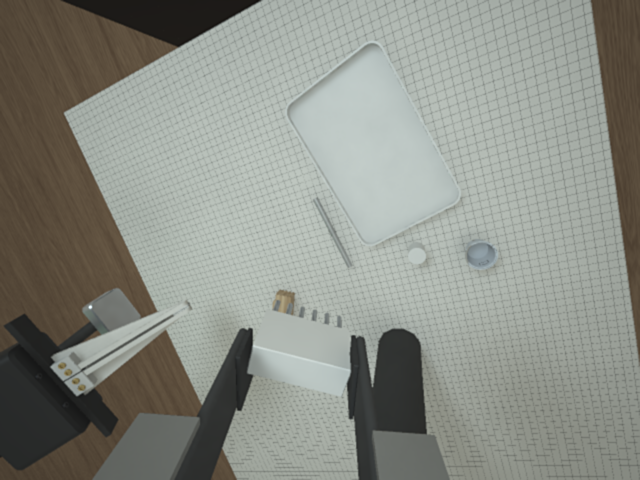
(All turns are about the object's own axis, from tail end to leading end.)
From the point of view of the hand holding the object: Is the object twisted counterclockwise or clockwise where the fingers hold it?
clockwise

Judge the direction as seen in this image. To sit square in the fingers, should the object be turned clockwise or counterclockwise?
counterclockwise

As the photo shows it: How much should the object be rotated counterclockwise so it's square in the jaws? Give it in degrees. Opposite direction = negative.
+12

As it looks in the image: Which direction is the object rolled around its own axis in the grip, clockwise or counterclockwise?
clockwise
